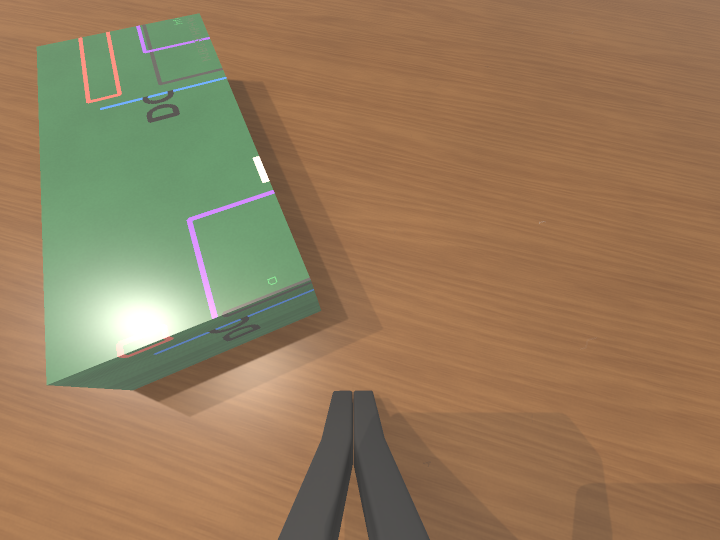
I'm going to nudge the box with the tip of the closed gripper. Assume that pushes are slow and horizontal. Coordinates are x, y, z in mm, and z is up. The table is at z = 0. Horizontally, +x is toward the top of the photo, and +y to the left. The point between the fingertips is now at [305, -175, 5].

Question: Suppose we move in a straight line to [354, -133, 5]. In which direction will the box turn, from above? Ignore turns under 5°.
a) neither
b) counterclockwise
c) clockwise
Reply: a

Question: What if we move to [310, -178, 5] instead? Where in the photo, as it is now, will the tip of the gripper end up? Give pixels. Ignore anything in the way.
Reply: [362, 388]

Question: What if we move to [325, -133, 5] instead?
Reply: [240, 345]

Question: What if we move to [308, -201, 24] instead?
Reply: [440, 392]
